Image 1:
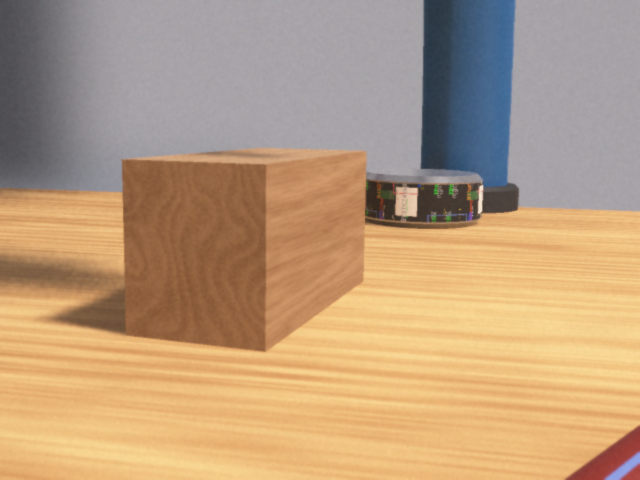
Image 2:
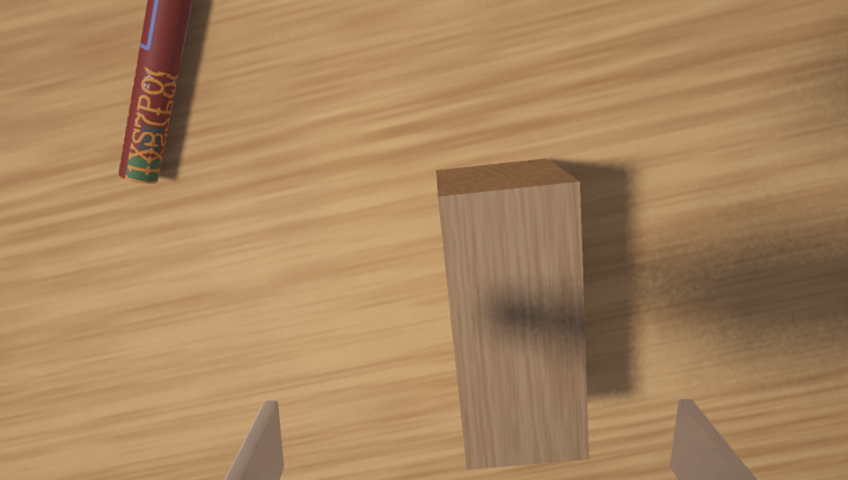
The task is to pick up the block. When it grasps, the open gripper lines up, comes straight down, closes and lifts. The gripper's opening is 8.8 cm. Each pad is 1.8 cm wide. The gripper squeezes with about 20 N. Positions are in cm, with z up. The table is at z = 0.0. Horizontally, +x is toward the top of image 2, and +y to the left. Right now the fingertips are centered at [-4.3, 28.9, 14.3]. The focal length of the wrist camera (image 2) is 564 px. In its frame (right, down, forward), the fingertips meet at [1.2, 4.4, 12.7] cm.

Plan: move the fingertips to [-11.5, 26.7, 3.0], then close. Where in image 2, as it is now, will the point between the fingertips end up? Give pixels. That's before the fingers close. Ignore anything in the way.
[499, 418]

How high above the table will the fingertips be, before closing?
3.0 cm

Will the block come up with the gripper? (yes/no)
yes
